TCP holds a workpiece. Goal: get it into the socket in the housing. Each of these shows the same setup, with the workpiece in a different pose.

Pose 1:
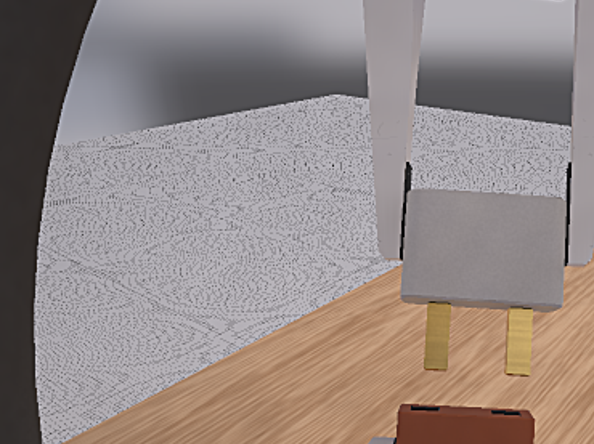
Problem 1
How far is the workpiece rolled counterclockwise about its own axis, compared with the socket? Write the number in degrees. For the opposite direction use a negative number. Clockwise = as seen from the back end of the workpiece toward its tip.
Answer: 2.1
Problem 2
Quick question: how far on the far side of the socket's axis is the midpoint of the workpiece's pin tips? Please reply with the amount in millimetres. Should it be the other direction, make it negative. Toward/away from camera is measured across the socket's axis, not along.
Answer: -2.1
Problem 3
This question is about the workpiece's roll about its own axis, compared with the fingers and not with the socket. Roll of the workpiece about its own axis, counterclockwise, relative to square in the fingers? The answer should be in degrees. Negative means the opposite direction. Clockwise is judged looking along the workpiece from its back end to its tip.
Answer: 10.0
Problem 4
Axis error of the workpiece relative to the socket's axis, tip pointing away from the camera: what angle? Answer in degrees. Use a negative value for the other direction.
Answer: -8.0
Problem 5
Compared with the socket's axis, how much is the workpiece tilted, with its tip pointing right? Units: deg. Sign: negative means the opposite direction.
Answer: -0.4

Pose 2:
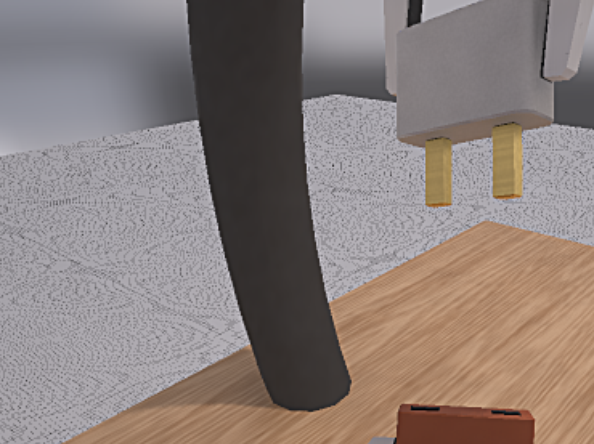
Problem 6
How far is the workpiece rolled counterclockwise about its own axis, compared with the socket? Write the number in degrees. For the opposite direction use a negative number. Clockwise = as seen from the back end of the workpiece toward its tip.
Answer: -37.1
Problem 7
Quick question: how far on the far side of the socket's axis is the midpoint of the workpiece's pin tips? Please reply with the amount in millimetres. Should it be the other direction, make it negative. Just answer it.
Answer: -2.8
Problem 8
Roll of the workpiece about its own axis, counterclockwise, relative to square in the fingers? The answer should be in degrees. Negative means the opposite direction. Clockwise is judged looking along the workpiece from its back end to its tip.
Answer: 2.3
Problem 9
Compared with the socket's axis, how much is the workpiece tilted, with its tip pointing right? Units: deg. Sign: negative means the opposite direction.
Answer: 3.0

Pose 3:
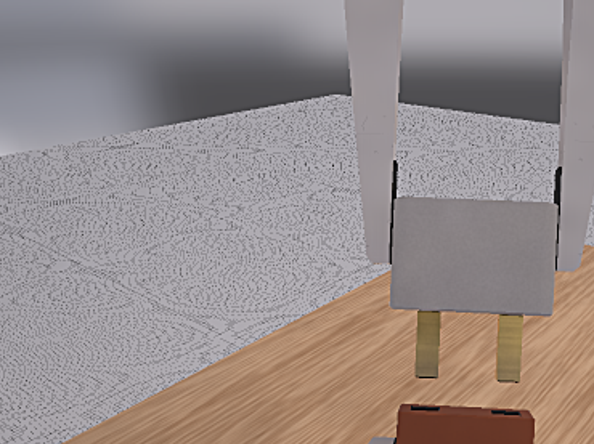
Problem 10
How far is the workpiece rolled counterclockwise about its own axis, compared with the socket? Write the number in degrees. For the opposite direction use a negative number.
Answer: 0.0
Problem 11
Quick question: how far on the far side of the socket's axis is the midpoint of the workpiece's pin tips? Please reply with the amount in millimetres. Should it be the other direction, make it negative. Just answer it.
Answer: 0.0
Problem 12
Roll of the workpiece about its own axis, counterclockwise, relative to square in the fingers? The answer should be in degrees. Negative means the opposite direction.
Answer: 0.0
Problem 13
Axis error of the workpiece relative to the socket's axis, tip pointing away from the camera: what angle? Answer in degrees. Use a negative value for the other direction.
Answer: 0.0
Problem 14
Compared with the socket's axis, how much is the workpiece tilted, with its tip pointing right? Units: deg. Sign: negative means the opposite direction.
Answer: 0.0

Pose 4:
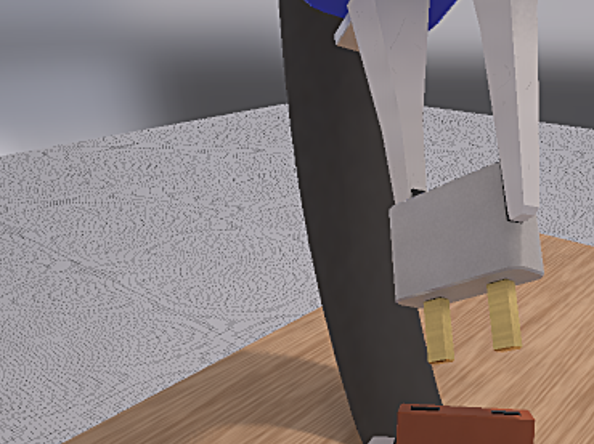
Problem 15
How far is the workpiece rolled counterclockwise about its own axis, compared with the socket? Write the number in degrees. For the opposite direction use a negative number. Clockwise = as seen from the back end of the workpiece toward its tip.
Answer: -37.9
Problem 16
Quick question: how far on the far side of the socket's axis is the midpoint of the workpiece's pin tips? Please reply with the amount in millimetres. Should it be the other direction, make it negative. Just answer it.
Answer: -1.5
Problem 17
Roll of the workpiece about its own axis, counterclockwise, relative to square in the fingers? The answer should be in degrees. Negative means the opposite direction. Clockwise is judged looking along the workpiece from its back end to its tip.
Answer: 19.4
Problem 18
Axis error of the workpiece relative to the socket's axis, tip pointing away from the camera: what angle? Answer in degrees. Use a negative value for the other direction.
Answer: -14.3
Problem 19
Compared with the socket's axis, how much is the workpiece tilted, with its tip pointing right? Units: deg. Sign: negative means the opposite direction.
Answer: 8.3

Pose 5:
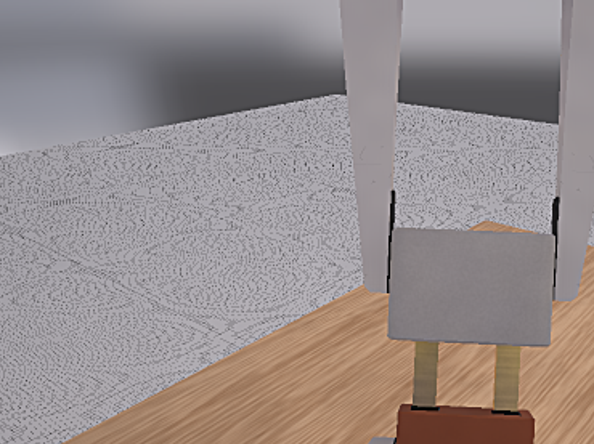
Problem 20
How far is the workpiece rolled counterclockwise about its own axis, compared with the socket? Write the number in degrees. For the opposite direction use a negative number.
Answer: 0.0
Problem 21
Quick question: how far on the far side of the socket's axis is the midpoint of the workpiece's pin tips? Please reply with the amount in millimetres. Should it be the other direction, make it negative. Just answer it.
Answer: -0.1
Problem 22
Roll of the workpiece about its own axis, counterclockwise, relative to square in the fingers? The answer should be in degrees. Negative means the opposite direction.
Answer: 0.0
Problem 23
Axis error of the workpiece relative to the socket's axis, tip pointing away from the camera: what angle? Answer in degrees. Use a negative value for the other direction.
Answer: 0.0
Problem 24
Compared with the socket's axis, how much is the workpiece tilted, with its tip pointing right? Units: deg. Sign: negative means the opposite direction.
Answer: 0.0

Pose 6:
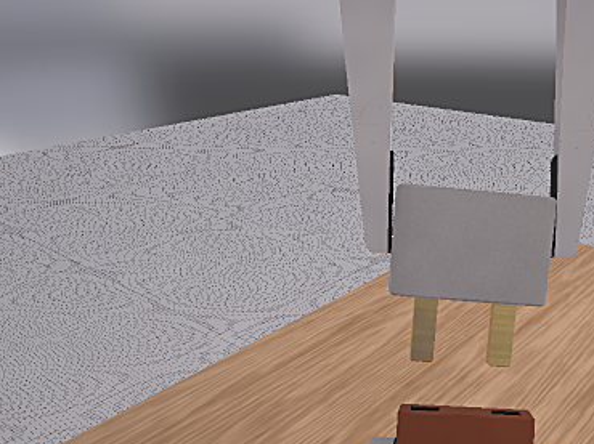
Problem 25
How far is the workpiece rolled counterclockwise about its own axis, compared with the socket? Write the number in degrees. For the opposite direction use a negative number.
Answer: 7.2
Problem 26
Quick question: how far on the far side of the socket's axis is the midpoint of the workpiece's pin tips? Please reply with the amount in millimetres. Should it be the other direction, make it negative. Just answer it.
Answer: 6.1
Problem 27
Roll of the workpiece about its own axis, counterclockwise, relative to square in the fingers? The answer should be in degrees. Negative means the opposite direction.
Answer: 4.9
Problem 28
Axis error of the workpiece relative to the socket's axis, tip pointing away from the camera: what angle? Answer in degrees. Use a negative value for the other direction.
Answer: 4.8
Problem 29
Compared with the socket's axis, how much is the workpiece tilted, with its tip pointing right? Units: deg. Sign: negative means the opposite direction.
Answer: -2.6

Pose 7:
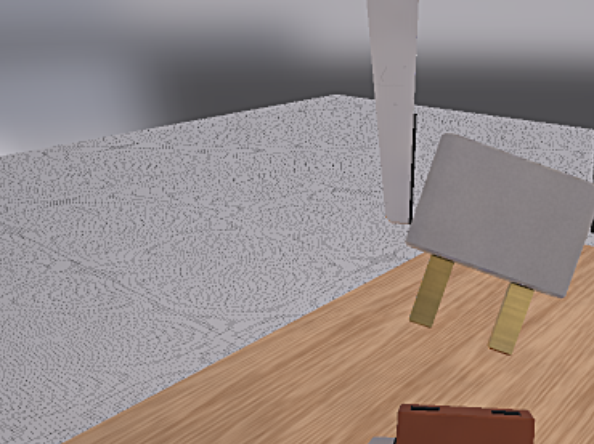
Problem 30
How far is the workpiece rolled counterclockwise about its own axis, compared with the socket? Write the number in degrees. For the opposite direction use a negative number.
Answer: 3.5
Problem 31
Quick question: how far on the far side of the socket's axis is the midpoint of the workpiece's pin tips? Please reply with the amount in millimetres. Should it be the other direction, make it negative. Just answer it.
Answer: -5.8
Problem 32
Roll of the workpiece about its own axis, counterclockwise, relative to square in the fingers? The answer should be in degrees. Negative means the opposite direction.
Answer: -0.3
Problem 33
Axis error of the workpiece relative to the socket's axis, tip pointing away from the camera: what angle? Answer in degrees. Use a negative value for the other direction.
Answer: 0.2
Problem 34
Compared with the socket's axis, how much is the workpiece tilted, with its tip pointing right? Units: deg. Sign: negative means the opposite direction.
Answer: -16.7

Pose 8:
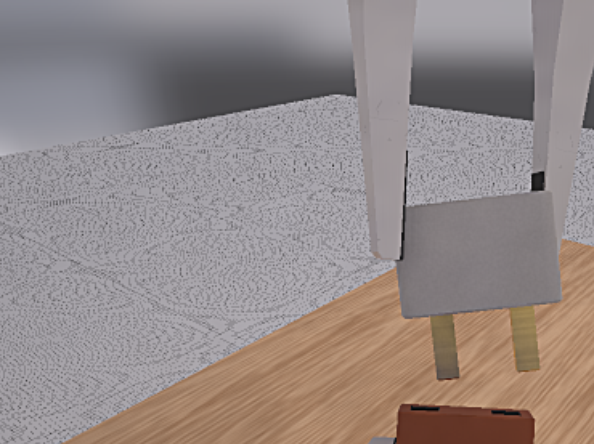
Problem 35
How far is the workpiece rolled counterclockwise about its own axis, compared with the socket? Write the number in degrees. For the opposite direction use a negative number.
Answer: 0.0
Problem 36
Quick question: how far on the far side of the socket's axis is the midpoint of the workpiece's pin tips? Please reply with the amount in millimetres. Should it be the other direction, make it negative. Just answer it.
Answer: 3.5
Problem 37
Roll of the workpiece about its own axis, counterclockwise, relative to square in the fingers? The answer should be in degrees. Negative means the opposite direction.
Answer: -27.5
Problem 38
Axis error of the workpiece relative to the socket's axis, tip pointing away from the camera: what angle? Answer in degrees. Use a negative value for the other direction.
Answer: 3.5
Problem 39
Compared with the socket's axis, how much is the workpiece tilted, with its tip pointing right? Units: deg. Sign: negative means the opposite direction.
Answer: 8.7
